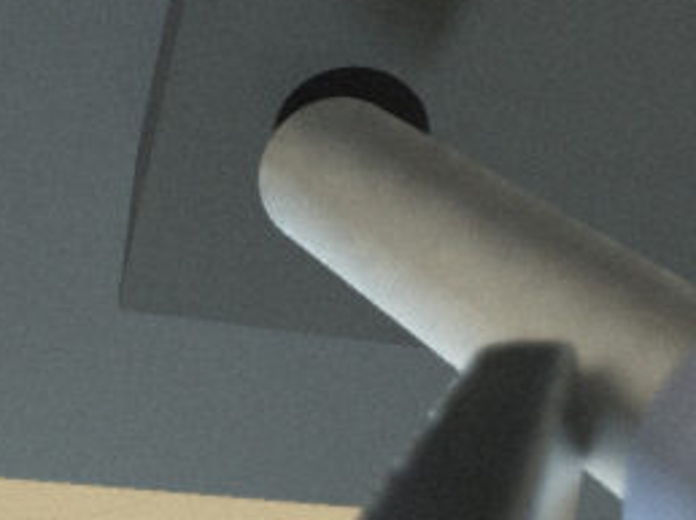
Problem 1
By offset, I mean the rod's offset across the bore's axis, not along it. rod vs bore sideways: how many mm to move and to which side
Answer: 1.3 mm, right

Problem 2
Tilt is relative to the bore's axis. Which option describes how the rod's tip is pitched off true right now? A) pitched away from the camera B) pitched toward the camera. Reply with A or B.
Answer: A

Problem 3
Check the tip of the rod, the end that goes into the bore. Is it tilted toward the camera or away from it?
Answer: Away from it

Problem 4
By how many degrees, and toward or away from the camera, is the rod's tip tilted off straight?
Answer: 6.5 degrees, away from the camera.

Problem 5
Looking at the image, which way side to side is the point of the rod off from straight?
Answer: Left

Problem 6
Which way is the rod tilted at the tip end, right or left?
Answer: Left
